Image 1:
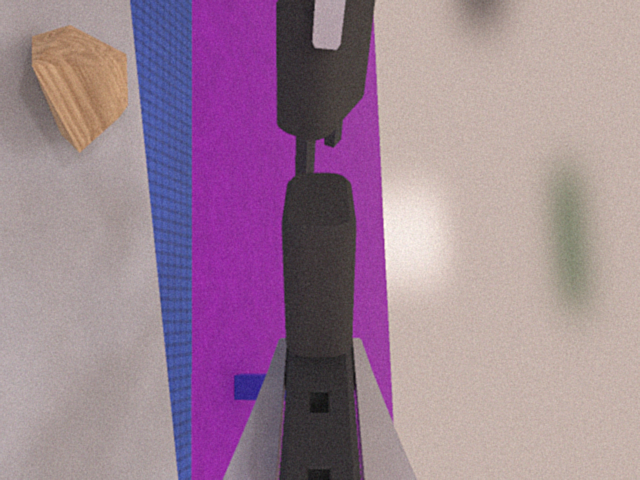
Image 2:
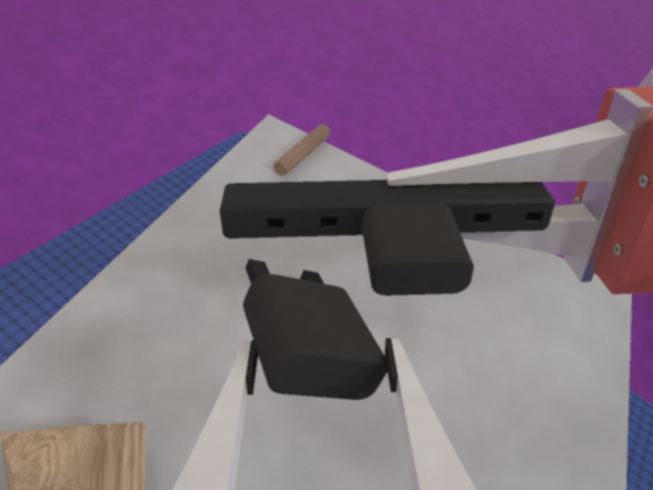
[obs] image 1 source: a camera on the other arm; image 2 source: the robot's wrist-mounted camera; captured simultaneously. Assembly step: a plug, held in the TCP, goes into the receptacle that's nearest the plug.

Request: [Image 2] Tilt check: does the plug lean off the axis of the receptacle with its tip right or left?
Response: Left

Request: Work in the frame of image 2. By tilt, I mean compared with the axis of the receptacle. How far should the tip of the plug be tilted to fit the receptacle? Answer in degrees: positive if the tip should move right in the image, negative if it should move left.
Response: +16°

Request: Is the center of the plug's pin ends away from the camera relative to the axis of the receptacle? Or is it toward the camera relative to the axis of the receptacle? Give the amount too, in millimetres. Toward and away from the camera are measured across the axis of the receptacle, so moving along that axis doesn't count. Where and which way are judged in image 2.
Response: 0.5 mm away

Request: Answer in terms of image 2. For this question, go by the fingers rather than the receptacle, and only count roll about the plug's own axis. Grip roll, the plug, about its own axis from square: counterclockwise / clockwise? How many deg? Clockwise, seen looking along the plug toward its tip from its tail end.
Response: 25° clockwise

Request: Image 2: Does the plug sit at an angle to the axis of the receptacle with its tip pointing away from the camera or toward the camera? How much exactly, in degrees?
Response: 4° away

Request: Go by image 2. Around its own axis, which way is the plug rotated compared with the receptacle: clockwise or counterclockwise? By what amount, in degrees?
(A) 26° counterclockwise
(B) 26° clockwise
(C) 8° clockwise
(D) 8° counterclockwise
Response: B

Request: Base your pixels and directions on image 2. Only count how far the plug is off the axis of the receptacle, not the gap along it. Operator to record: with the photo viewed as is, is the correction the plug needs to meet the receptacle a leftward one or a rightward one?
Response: Rightward

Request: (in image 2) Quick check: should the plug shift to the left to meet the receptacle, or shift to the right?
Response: It should shift to the right.
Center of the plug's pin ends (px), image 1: (319, 158)
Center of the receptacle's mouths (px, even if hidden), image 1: (319, 247)
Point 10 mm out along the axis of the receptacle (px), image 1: (319, 222)
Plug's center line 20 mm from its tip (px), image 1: (322, 107)
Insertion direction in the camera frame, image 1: [0.00, 0.88, 0.47]
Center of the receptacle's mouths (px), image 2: (302, 222)
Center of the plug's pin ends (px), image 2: (282, 269)
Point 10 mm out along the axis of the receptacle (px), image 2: (302, 236)
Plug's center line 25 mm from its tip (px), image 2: (301, 310)
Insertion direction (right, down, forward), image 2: [-0.04, -0.58, 0.81]
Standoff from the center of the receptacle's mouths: 30.6 mm
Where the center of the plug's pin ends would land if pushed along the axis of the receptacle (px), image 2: (284, 223)
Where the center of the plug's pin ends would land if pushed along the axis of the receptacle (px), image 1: (319, 237)
